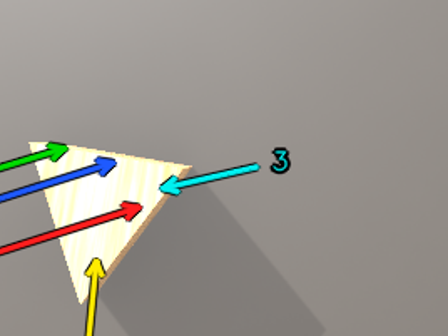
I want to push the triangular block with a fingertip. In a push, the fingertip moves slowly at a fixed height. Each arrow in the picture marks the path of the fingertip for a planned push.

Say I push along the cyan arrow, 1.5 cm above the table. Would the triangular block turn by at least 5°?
Yes.
